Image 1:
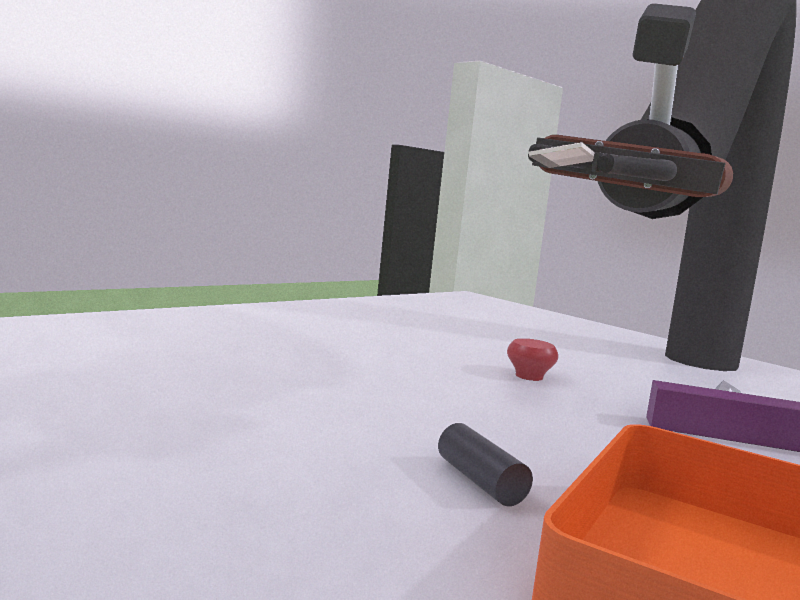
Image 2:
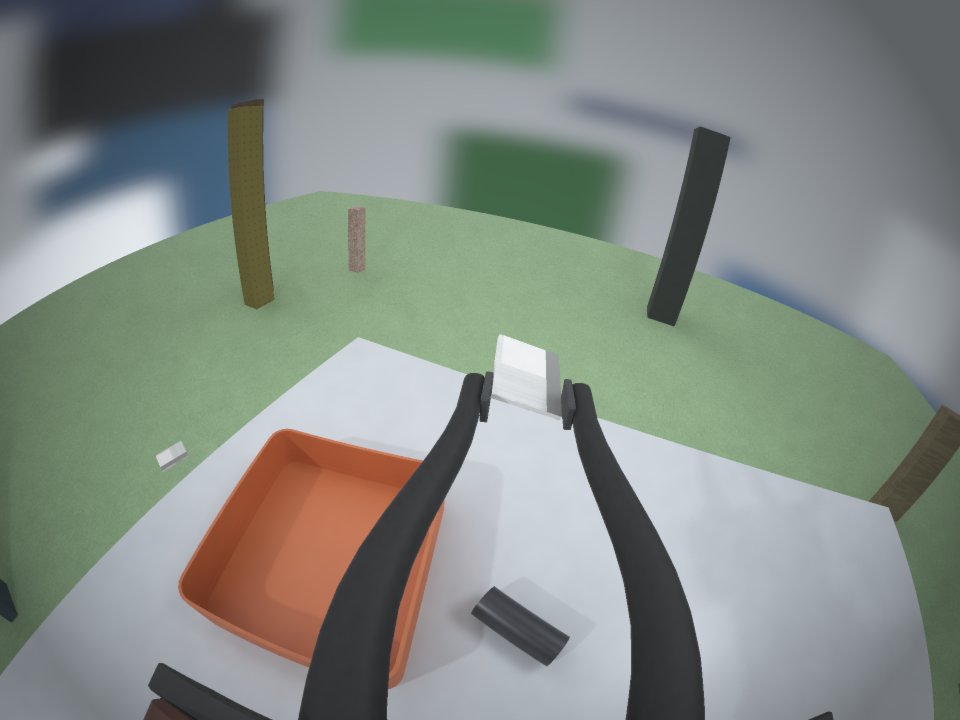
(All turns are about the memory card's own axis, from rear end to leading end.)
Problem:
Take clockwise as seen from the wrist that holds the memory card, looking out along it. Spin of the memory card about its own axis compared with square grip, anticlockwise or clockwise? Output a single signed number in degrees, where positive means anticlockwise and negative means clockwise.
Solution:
-17
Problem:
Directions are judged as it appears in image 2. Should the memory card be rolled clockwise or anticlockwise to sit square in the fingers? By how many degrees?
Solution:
17° anticlockwise
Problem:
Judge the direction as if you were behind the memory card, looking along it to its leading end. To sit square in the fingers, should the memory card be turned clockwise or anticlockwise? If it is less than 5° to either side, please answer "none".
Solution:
anticlockwise
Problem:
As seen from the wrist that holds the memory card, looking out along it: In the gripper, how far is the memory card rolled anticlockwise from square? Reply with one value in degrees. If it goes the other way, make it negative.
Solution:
-17
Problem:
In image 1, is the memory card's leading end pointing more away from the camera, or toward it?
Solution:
toward
